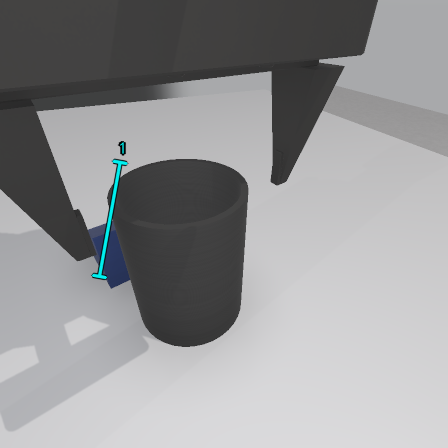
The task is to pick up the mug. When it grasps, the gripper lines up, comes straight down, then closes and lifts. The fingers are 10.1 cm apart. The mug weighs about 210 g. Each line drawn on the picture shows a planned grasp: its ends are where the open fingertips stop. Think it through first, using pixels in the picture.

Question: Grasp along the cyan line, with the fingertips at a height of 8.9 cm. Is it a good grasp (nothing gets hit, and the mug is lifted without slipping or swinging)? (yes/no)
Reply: Open fingertips: (120, 162) and (99, 276)
Way in: clear.
The fingers overlap it by 0.4 cm from their tips.
They meet a corner or a slope.
That's too steep for friction to hold.
Answer: no
